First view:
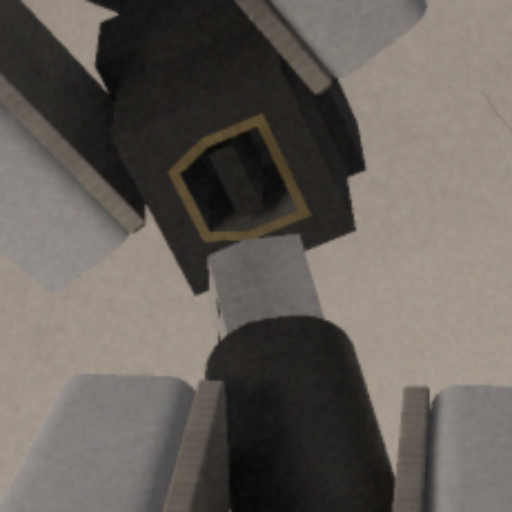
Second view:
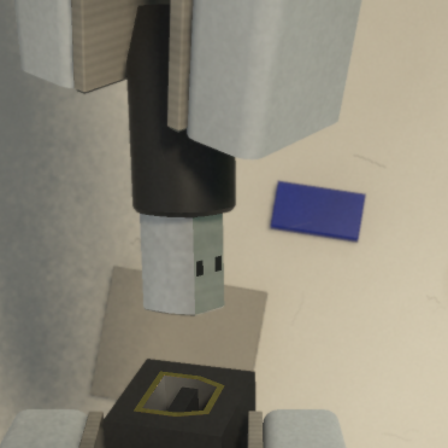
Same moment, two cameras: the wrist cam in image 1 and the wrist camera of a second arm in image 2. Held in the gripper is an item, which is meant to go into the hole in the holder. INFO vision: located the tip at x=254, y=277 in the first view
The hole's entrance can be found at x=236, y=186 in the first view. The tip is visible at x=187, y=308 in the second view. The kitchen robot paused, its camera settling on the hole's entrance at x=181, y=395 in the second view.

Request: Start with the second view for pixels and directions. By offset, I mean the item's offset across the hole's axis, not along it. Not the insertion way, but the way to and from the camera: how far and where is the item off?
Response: 3.2 mm too far from the camera
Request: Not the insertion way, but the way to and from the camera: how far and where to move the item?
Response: 3.2 mm closer to the camera
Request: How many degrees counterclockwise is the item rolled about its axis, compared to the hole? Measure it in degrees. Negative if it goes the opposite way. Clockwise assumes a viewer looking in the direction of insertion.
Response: -22
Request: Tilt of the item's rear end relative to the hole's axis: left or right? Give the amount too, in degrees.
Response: 2° right
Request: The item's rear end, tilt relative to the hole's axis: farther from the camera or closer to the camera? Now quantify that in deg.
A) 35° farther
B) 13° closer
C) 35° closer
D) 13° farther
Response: D
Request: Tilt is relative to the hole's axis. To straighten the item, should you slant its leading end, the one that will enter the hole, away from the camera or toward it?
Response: away
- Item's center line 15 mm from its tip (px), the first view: x=286, y=398
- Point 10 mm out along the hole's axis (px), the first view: x=238, y=237
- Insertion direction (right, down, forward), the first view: [-0.11, -0.54, 0.83]
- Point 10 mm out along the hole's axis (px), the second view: x=177, y=324
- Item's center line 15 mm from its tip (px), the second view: x=183, y=184
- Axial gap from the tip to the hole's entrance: 10.6 mm
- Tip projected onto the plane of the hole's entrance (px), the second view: x=191, y=381
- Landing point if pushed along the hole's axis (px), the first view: x=251, y=221
